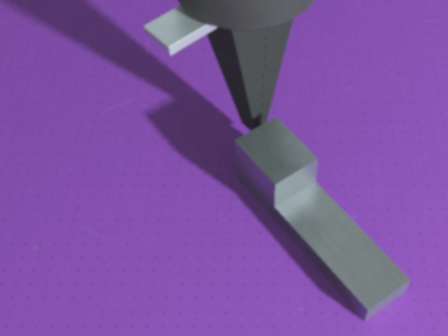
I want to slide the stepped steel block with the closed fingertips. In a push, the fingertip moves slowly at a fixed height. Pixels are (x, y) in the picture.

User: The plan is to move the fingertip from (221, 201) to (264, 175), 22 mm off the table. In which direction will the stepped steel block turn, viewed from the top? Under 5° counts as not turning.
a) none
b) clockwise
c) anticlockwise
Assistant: b
